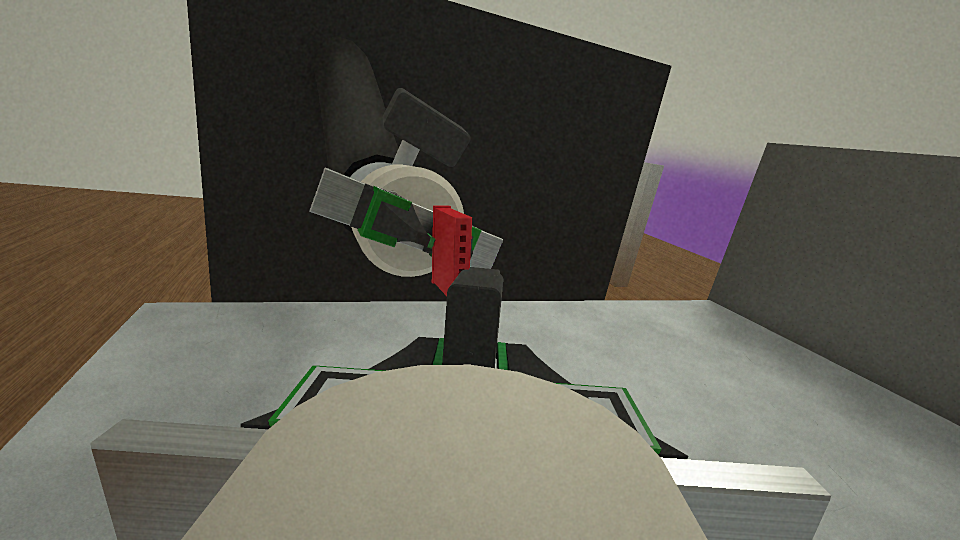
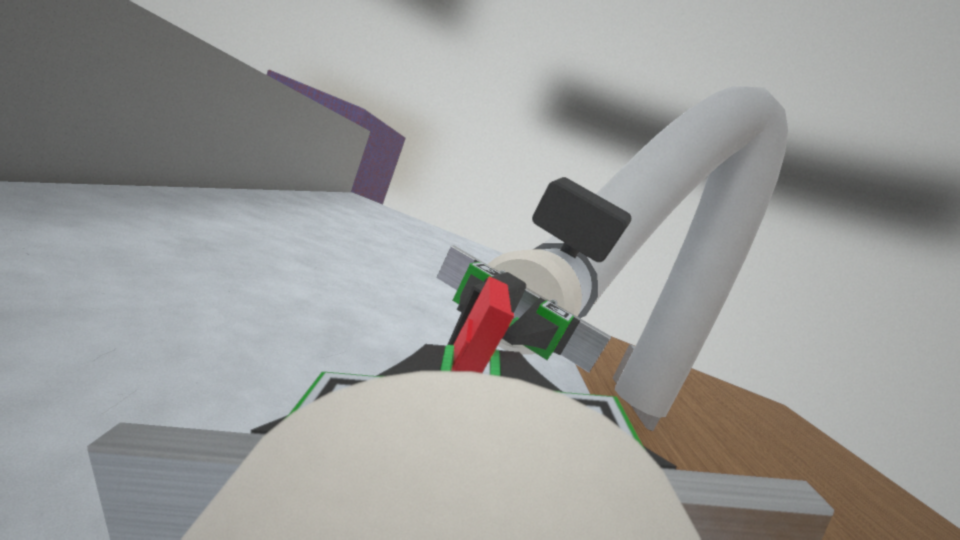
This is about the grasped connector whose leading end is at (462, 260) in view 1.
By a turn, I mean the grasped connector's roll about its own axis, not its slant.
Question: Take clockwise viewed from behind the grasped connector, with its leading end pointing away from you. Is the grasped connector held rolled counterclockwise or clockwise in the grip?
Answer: Clockwise

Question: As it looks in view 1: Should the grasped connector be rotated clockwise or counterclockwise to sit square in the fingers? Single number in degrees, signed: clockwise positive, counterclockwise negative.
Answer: 21
